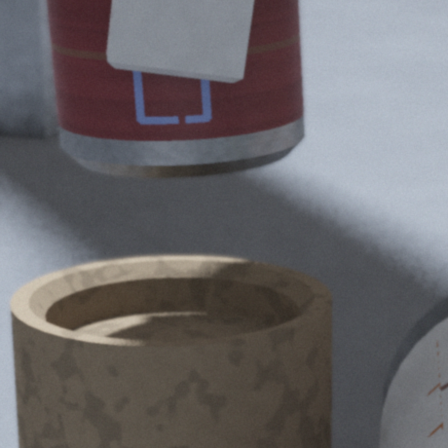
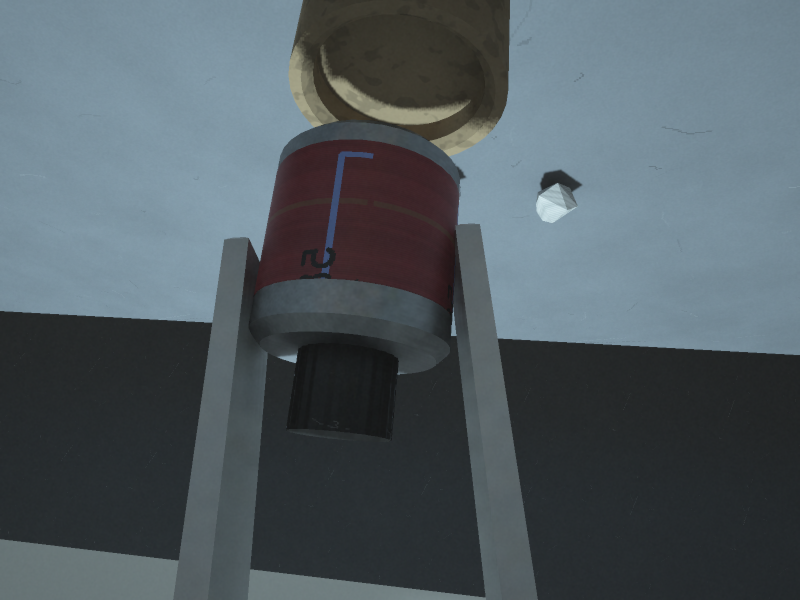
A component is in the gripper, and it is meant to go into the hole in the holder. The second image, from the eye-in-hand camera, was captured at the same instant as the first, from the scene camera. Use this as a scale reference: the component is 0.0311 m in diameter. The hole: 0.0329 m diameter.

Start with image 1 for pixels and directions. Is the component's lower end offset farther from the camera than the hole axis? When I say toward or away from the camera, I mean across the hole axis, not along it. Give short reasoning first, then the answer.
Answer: Image 1: leading end at (185, 153), hole at (173, 297)
Image 2: leading end at (371, 169), hole at (397, 96)
Let g be the gap along the axis, d the offset away from image 1's camera, and s the offset to the right in image 1
s ≈ 2.0 mm
In image 1 it looks 18.5 mm out along the axis: 0.96 g + 0.28 d = 18.5
In image 2 it looks -3.1 mm across the axis (right is positive): -1.0 d - 0.06 s = -3.1
Solving: g = 18.4 mm, d = 3.0 mm
Answer: Yes

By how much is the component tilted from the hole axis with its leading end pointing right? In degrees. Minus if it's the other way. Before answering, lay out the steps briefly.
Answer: Leading end at (185, 153)
10 mm back along its center line: (179, 76)
If it were straight, that would be at (183, 76)
The difference has a component of 3.7 px left
At about 7.96 px/mm, that's 3.7 / 7.96 = 0.5 mm
Its tail end leans asin(0.5 / 10) = 3° that way, so its leading end points right
Answer: 3

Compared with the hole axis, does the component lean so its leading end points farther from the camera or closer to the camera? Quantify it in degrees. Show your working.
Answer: Leading end at (185, 153)
10 mm back along its center line: (179, 76)
If it were straight, that would be at (183, 76)
The difference has a component of 0.1 px closer to the camera
At about 1.31 px/mm, that's 0.1 / 1.31 = 0.1 mm
Its tail end leans asin(0.1 / 10) = 1° that way, so its leading end points farther from the camera
Answer: Farther, 1 degree
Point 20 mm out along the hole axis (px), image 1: (169, 146)
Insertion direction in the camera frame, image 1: [-0.03, 0.95, 0.32]
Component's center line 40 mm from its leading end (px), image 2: (343, 399)
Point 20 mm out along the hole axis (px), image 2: (387, 184)
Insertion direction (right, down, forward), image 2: [0.09, -0.92, 0.37]
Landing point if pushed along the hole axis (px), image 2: (382, 87)
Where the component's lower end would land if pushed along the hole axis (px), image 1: (188, 290)

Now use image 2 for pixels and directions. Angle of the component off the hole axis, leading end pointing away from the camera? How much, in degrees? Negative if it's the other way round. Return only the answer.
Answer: -3

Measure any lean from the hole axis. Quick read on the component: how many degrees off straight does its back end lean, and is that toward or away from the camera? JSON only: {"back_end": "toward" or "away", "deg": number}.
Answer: {"back_end": "away", "deg": 3}
